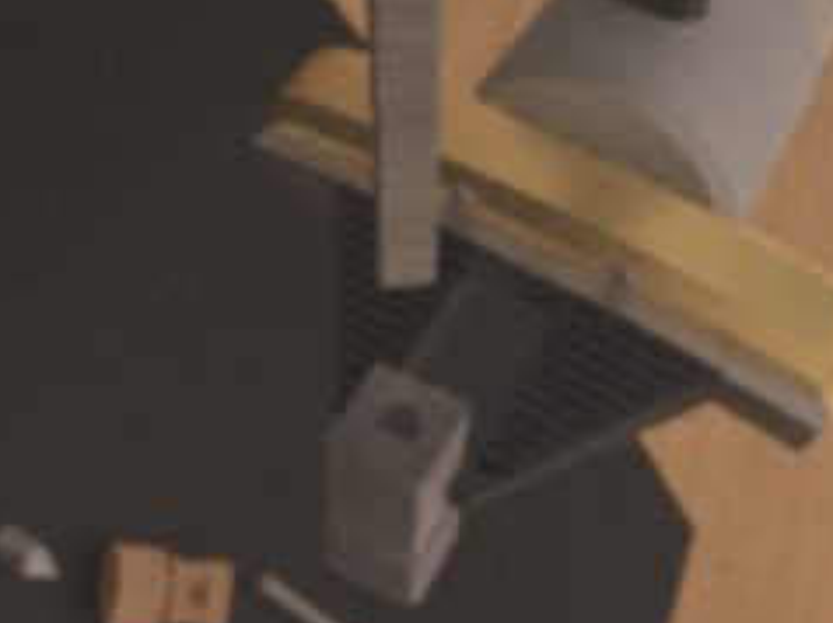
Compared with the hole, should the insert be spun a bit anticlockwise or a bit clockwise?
clockwise
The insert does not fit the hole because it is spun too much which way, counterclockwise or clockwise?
counterclockwise
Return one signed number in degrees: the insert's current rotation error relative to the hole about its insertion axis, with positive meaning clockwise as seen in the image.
-34
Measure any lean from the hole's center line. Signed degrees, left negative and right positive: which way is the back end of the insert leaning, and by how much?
-2°
